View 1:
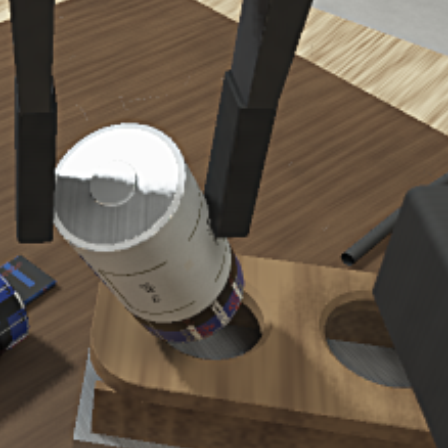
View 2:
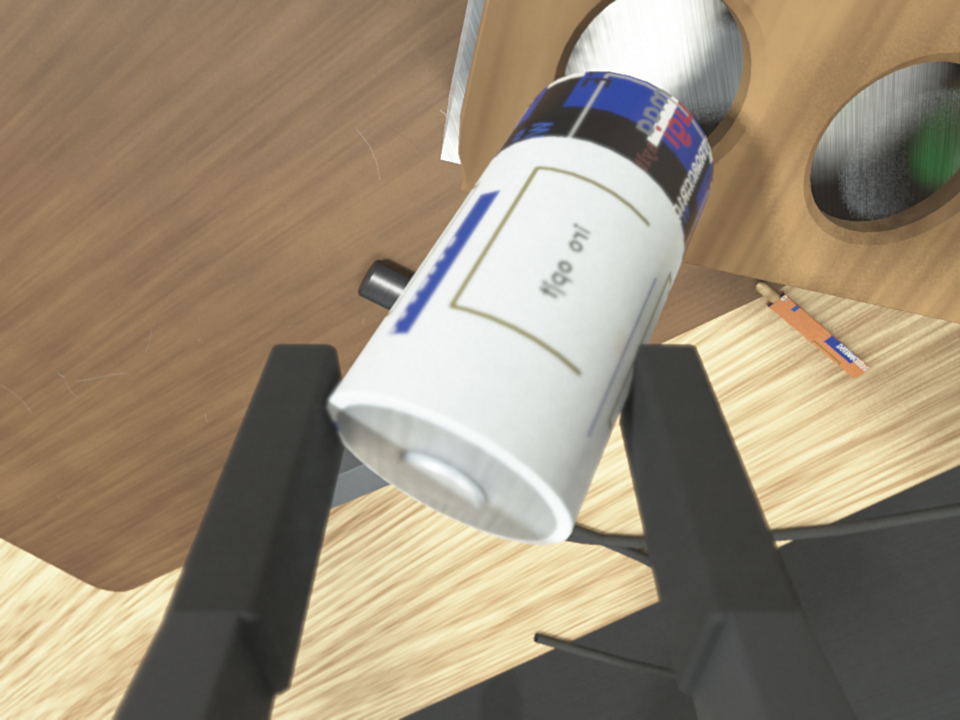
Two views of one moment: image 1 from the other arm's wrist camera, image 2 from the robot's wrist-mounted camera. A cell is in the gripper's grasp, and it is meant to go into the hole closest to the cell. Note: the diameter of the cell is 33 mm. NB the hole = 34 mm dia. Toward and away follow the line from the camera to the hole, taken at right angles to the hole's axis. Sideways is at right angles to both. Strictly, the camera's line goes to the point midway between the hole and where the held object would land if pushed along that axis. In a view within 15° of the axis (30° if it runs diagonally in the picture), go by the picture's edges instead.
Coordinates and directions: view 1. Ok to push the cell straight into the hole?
Not yet. Tilt the cell's tail end 18 deg to the right and 26 deg away from the viewer, pivoting on its leading end. Shift the cell 8 mm to the right and 9 mm away from the viewer. Then slide it straight in.
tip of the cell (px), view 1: (185, 287)
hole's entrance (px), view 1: (207, 311)
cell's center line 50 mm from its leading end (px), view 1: (129, 206)
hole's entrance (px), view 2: (657, 92)
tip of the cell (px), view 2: (612, 162)
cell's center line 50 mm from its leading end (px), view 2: (482, 404)
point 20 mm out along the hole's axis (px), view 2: (684, 133)
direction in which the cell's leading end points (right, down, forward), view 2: [0.43, -0.77, 0.47]
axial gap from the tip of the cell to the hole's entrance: 17 mm
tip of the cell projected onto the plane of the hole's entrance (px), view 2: (598, 126)
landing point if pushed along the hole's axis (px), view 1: (178, 327)

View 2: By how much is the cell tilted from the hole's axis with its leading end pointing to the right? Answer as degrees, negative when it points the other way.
31
